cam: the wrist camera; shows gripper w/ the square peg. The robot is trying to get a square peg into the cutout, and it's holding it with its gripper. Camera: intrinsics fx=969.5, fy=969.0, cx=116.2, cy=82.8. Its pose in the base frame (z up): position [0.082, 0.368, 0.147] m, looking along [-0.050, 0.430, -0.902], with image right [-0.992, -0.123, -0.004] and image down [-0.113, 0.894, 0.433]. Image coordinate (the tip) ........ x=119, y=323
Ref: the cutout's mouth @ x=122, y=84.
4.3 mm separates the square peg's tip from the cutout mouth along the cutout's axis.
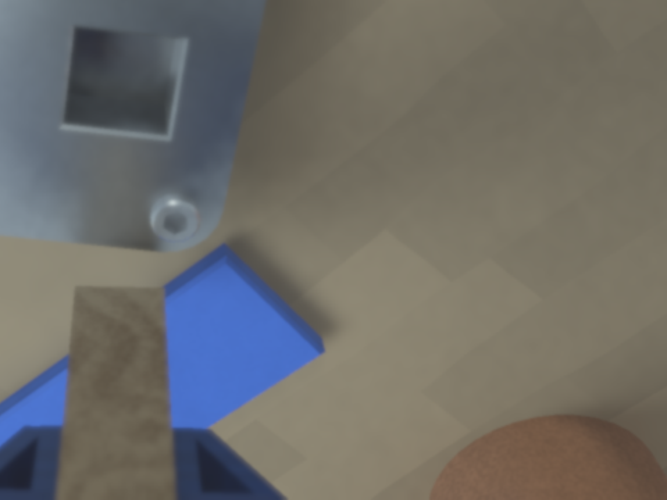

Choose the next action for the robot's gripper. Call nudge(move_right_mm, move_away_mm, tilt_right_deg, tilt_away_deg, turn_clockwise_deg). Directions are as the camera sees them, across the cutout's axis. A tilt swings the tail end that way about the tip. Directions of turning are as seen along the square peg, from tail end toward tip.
nudge(0.3, -29.6, 0, 2, 6)
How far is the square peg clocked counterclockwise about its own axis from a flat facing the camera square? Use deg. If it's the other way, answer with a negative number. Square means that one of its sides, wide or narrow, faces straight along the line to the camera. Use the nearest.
0
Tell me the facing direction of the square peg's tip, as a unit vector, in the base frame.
[-0.01, 0.03, -1.00]
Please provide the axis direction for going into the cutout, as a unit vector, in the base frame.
[0.00, 0.00, -1.00]
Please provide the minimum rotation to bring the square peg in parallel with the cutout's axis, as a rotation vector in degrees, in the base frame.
[-2, -1, 0]
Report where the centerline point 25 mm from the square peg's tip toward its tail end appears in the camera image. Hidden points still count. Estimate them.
x=116, y=486
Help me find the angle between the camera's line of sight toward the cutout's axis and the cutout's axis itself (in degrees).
26 degrees
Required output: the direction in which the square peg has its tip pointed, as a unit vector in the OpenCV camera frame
[0.01, -0.40, 0.92]
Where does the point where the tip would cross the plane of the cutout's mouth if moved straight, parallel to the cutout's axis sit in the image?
x=119, y=300
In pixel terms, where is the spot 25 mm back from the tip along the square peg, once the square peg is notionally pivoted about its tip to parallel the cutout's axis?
x=118, y=493
